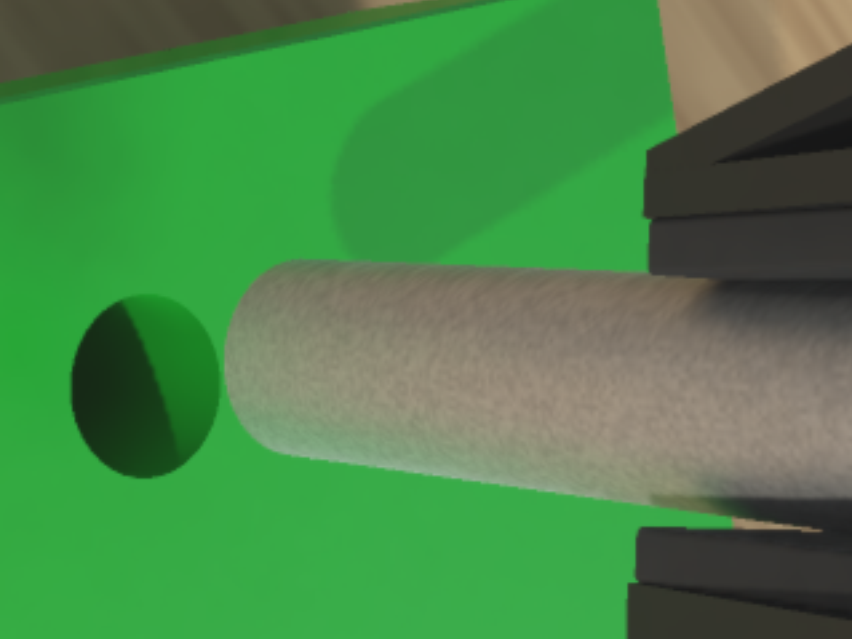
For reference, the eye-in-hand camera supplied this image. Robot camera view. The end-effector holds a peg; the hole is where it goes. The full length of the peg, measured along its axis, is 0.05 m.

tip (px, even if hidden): [288, 355]
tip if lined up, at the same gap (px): [287, 393]
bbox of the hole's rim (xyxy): [70, 294, 220, 477]
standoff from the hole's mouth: 13.0 mm
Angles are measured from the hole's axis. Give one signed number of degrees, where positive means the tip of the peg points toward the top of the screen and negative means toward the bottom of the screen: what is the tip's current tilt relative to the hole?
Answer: 2
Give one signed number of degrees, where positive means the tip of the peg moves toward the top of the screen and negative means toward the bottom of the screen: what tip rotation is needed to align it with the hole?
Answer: -2
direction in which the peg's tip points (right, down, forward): [-0.51, -0.06, 0.86]
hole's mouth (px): [146, 386]
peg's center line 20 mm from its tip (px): [571, 381]
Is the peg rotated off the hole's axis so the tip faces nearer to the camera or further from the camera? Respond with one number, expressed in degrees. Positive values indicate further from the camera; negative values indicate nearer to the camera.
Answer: -2
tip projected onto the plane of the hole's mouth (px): [147, 351]
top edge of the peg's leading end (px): [294, 275]
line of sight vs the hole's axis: 36°
